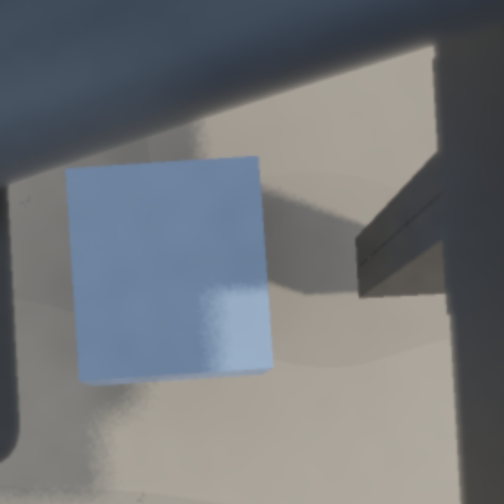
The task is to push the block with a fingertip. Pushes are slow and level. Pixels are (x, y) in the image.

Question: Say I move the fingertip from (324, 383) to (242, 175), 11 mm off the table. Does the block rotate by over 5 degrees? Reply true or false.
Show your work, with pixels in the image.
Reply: In the image, it goes mostly up.
The center of mass is at (170, 278).
The push's line passes right of the center of mass.
Pushing up, right of the center of mass, turns it counterclockwise.
Answer: true
